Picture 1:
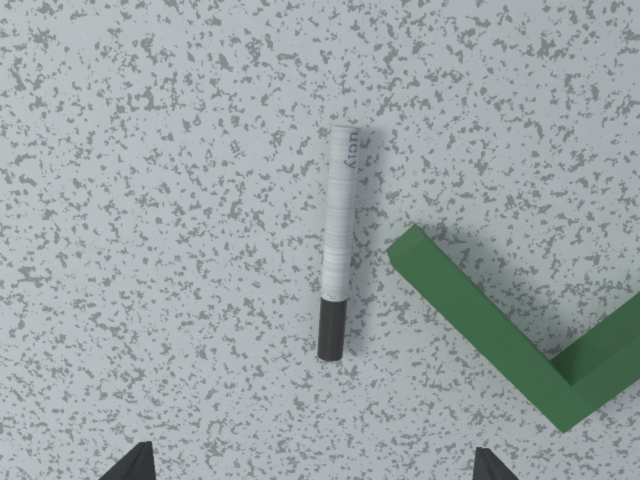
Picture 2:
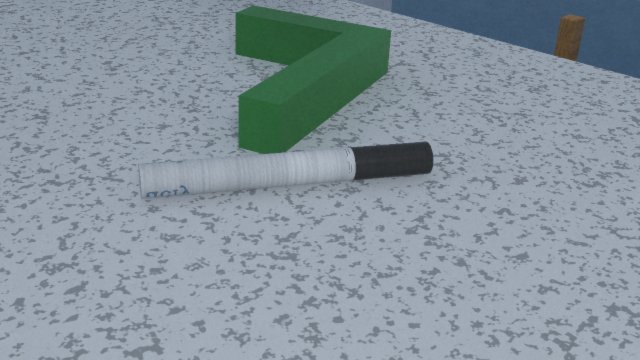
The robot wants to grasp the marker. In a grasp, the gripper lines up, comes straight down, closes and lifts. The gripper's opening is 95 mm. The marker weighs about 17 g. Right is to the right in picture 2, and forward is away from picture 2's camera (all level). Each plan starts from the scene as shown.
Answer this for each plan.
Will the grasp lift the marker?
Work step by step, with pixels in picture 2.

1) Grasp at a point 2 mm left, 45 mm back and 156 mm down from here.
Open fingertips: [294, 178] and [369, 290]
Their height above the table: 5 mm
Way in: a finger hits the marker at [304, 153].
Answer: No.

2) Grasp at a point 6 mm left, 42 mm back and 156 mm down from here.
Open fingertips: [287, 175] and [359, 286]
Their height above the table: 5 mm
Way in: a finger hits the marker at [272, 156].
Answer: No.
